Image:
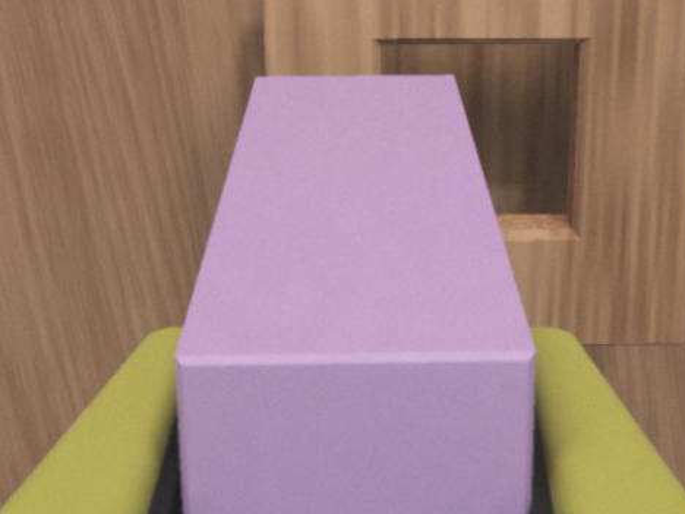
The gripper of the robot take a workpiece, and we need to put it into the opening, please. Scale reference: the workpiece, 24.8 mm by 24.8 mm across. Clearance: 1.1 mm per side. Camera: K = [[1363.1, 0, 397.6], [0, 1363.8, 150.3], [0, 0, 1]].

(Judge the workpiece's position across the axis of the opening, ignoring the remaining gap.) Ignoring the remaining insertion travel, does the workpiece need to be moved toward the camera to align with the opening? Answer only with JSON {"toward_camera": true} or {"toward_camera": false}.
{"toward_camera": false}
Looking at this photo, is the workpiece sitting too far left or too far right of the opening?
It's sitting too far left.
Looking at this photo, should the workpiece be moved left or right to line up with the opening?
It should be moved right.
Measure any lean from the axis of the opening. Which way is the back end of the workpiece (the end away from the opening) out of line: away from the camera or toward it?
Toward it
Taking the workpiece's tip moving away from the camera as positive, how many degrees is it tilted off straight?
2°
